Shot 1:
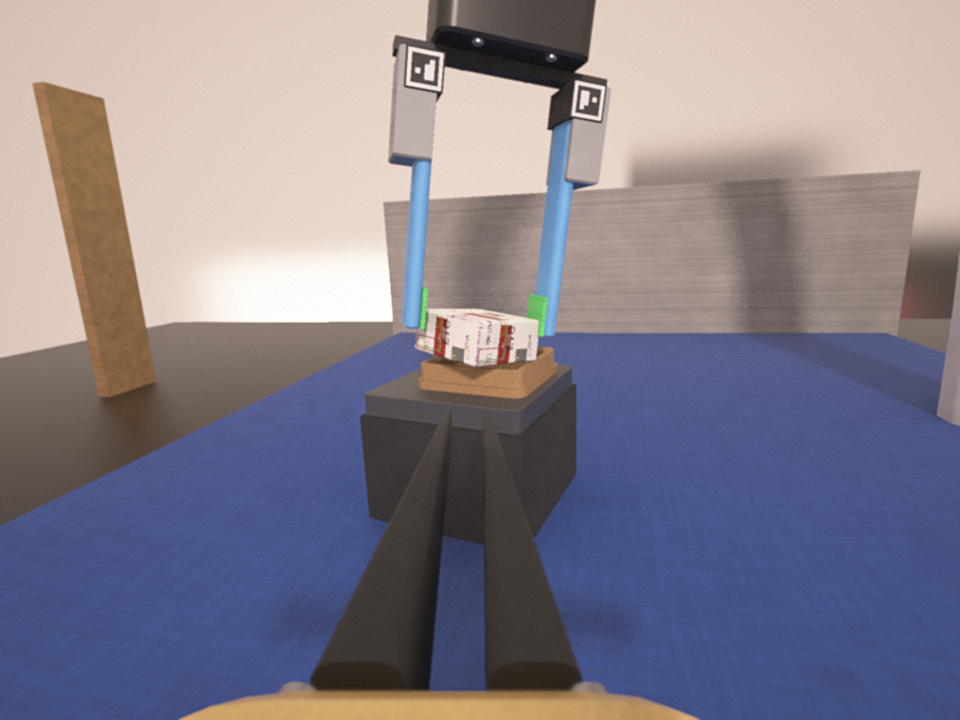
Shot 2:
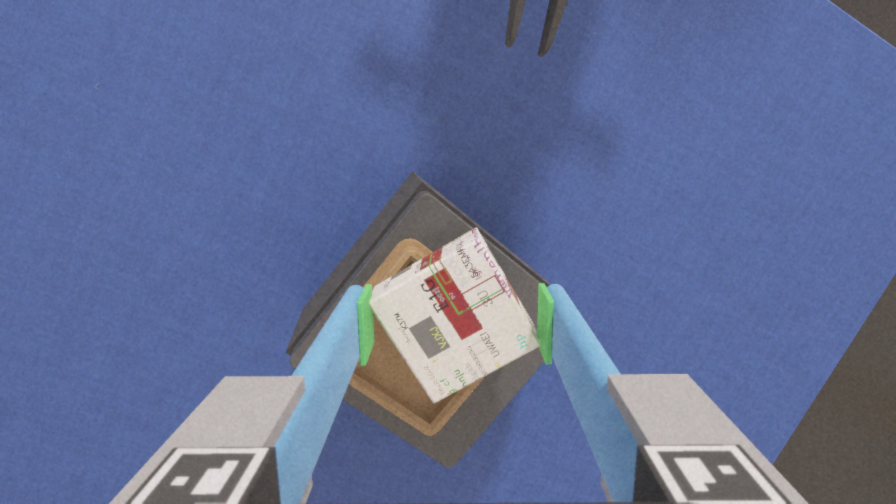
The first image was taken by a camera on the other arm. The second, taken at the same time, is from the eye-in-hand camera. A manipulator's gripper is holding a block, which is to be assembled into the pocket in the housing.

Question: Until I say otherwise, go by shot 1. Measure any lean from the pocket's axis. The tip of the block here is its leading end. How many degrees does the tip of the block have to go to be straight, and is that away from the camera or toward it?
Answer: 2°, away from the camera

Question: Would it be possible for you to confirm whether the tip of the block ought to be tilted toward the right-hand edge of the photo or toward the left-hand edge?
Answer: It ought to be tilted toward the right-hand edge.

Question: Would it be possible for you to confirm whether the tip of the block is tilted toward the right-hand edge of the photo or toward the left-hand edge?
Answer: It is tilted toward the left-hand edge.

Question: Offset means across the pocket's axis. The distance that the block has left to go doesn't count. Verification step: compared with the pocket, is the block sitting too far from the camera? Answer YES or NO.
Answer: NO

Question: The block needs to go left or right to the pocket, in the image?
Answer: Right

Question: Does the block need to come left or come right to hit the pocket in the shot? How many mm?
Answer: Right, 8 mm
